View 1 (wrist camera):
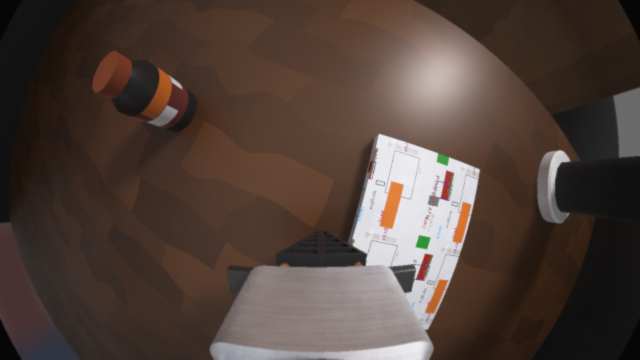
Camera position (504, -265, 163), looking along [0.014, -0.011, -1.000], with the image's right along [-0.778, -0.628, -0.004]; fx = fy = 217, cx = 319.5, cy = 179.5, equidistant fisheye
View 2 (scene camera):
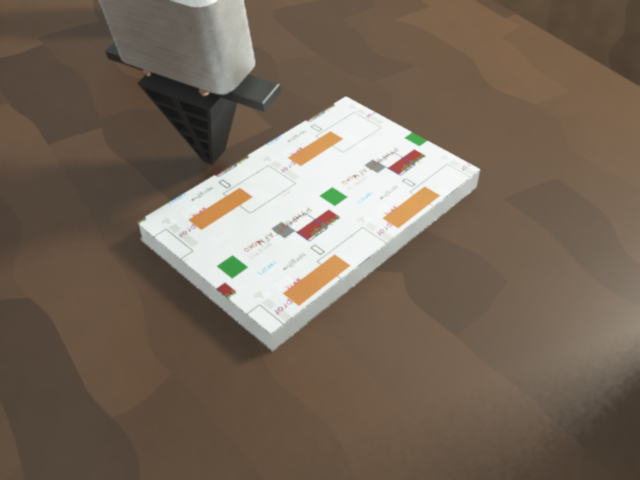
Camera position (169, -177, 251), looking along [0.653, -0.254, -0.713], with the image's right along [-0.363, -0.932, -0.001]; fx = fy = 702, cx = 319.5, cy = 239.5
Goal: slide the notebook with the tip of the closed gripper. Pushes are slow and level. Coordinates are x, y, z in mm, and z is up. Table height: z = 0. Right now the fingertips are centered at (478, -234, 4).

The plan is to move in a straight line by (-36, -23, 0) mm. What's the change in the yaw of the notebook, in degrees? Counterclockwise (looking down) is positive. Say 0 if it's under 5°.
0

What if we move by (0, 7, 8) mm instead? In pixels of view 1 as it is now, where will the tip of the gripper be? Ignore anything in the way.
(314, 248)

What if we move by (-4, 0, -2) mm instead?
(325, 241)

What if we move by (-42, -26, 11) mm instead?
(389, 247)
